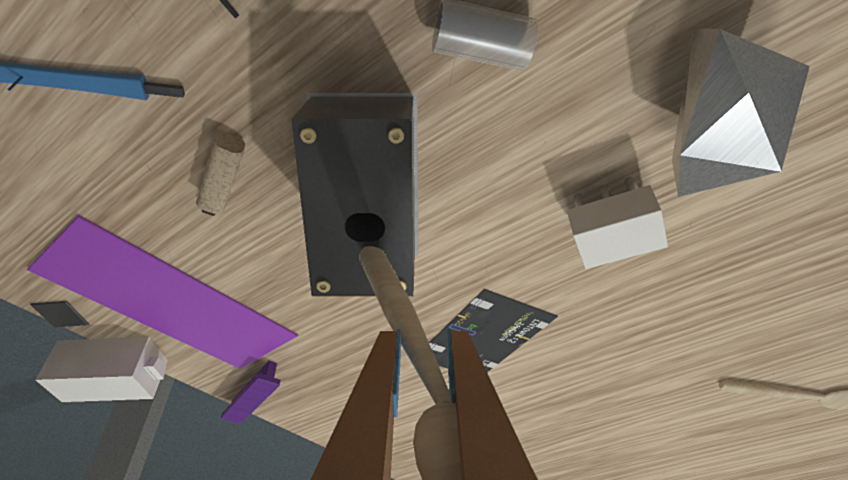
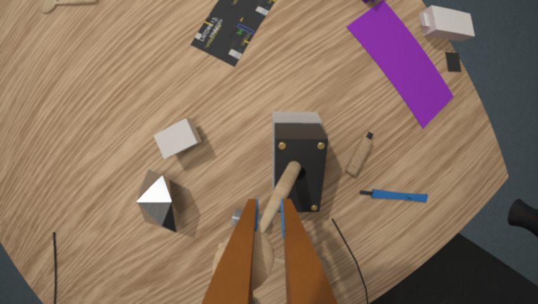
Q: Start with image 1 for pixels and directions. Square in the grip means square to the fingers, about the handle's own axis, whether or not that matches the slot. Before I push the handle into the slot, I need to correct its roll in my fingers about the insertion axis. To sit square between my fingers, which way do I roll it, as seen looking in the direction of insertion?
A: Counterclockwise
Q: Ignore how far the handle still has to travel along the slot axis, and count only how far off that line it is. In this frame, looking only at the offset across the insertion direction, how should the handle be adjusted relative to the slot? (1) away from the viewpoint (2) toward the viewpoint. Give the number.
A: 2
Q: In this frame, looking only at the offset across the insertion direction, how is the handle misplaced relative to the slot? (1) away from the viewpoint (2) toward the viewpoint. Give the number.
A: 1
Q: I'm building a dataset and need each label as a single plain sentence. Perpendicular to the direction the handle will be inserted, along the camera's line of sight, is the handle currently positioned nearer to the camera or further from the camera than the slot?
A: It is positioned further from the camera.
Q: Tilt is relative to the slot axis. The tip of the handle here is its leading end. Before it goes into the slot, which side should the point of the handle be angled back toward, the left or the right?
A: It should be angled back toward the right.
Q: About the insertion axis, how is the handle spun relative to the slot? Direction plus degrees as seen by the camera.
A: CW 15°
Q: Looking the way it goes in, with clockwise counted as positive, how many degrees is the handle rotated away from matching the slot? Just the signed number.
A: +15
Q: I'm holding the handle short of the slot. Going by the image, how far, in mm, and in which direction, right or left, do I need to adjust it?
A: 3.6 mm, left
